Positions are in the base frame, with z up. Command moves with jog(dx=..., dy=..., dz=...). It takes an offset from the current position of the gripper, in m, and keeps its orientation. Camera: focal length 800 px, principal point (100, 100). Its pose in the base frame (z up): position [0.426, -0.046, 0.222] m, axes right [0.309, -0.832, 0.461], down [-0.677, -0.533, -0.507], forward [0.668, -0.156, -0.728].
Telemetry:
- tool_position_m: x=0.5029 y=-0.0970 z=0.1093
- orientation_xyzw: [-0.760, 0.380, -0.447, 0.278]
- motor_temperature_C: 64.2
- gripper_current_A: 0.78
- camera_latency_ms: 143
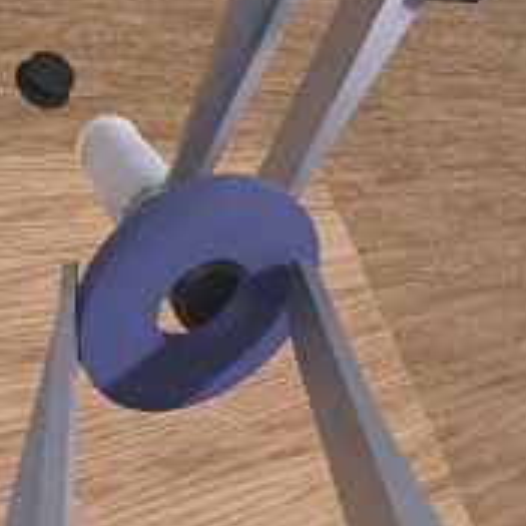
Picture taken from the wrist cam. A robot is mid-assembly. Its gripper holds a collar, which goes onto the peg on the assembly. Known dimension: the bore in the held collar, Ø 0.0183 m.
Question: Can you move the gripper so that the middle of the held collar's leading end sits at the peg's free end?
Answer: jog(dx=0.0054, dy=-0.0085, dz=-0.0075)
